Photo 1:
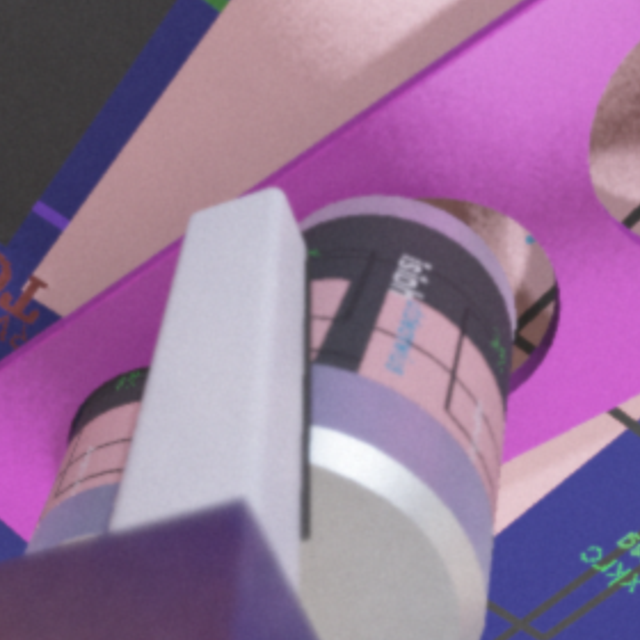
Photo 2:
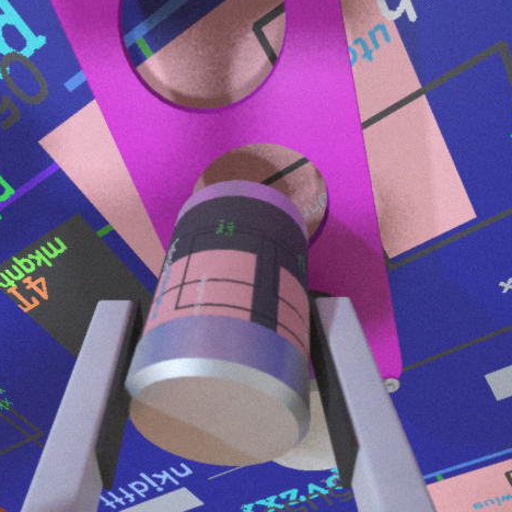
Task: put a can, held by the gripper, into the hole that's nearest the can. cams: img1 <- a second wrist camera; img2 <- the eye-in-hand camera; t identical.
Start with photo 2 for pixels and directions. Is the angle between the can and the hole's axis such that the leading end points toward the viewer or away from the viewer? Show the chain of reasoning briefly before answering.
Leading end at (241, 232)
50 mm back along its center line: (217, 392)
If it were straight, that would be at (246, 365)
The difference has a component of 29.0 px away from the viewer
At about 3.76 px/mm, that's 29.0 / 3.76 = 7.7 mm
Its rear end leans asin(7.7 / 50) = 9° that way, so its leading end points toward the viewer
Answer: toward
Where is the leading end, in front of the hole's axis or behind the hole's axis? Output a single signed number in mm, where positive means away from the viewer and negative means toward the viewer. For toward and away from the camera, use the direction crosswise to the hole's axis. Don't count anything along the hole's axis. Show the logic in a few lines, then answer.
Photo 2: leading end at (241, 232), hole at (259, 210)
Photo 1: leading end at (388, 309), hole at (428, 316)
Let g be the gap along the axis, d the offset away from photo 2's camera, and s the offset to the right in photo 2
s ≈ -5.2 mm
In photo 2 it looks 5.1 mm out along the axis: 0.45 g + 0.89 d + 0.04 s = 5.1
In photo 1 it looks -5.5 mm across the axis (right is positive): -0.97 d + 0.26 s = -5.5
Solving: g = 3.3 mm, d = 4.3 mm
Answer: 4.3
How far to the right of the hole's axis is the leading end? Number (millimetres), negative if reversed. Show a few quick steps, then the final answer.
Leading end at (241, 232), hole at (259, 210)
Gap along the axis ≈ 3.2 mm
Pushed straight in, it lands at (241, 226)
Its miss has a component of 19.2 px to the left
Scale that way ≈ 3.66 px/mm
Offset = 19.2 / 3.66 = 5.2 mm
Answer: -5.2
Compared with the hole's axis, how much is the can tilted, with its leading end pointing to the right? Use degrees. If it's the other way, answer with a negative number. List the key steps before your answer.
Leading end at (241, 232)
50 mm back along its center line: (217, 392)
If it were straight, that would be at (246, 365)
The difference has a component of 32.4 px to the left
At about 5.28 px/mm, that's 32.4 / 5.28 = 6.1 mm
Its rear end leans asin(6.1 / 50) = 7° that way, so its leading end points to the right
Answer: 7
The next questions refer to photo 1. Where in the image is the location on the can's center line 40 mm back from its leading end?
(325, 481)
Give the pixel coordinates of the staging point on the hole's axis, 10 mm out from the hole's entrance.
(433, 354)
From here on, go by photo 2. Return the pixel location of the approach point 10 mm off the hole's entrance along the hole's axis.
(261, 228)
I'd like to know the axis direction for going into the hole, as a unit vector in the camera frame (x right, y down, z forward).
[0.03, -0.54, 0.84]
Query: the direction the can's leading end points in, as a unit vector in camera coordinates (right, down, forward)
[0.14, -0.67, 0.73]
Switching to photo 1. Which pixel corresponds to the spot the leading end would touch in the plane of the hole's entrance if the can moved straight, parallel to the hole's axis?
(387, 297)
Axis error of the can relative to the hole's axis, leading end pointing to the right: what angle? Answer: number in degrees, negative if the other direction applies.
11
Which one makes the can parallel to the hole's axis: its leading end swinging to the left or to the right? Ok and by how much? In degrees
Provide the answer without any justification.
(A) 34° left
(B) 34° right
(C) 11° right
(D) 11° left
D
